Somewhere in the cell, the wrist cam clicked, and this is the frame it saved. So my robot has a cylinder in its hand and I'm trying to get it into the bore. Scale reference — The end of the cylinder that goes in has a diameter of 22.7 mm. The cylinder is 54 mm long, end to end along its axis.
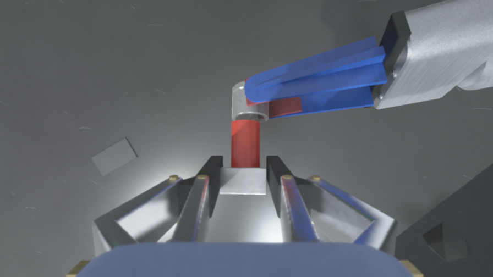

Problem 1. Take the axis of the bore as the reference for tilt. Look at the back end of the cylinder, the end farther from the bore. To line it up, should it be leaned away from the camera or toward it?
Toward it

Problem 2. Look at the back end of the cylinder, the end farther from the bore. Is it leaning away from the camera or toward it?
Away

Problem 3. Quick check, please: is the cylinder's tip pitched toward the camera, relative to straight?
Yes

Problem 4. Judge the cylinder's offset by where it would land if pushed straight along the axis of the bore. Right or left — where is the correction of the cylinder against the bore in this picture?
Right

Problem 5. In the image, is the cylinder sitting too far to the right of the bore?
No

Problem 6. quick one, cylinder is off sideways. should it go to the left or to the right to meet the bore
to the right
